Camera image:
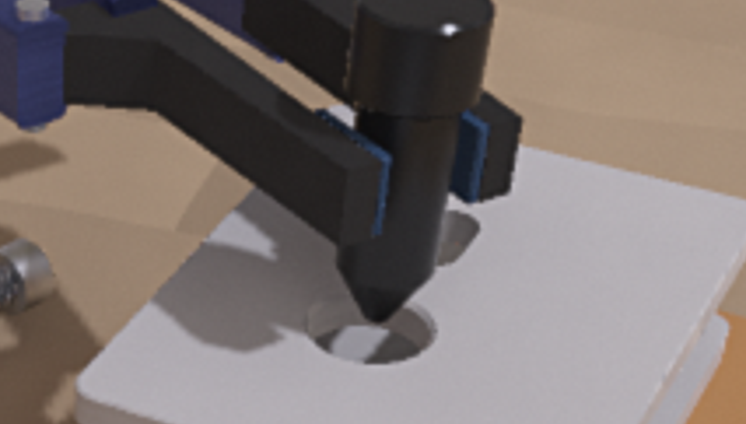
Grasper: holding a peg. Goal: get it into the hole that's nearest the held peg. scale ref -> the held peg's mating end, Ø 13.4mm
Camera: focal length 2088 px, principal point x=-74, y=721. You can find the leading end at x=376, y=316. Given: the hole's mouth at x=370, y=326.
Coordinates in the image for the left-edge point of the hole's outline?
x=309, y=320

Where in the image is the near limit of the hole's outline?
x=365, y=360

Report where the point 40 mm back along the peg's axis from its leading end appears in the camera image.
x=421, y=30

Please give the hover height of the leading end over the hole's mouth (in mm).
1 mm

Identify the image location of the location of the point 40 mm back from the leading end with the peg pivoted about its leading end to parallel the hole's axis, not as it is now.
x=415, y=37

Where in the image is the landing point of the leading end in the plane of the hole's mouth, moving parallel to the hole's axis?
x=375, y=324

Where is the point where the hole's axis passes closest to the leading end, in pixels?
x=371, y=318
